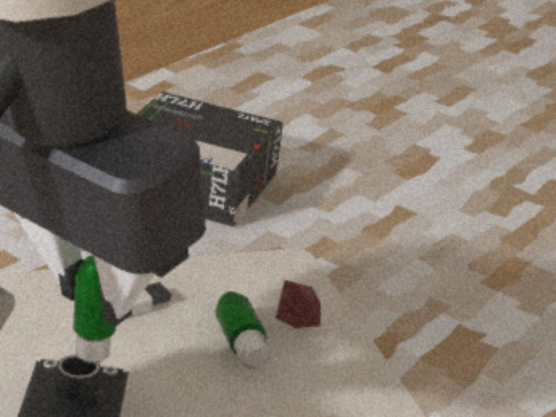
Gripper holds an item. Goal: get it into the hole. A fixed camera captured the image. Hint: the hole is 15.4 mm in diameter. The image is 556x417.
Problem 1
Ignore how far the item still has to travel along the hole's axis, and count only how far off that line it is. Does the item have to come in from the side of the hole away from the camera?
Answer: No
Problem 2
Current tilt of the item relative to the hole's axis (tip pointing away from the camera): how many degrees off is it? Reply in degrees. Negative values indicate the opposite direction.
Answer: 0
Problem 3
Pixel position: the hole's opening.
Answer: (78, 366)
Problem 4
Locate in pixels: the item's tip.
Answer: (92, 356)
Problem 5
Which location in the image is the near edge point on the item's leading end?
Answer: (92, 363)
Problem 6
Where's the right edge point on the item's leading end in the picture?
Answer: (104, 357)
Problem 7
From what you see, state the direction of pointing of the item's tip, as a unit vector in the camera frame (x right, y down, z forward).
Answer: [-0.09, 0.91, 0.40]
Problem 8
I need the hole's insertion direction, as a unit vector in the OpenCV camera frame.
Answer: [-0.09, 0.91, 0.40]
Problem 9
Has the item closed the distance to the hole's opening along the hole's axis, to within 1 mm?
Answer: No
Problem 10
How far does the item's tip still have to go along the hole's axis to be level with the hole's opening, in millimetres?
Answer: 8.5 mm
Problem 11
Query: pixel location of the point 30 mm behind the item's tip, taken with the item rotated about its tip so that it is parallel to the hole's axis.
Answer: (96, 294)
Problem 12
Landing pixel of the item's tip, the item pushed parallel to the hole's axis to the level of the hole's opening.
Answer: (91, 373)
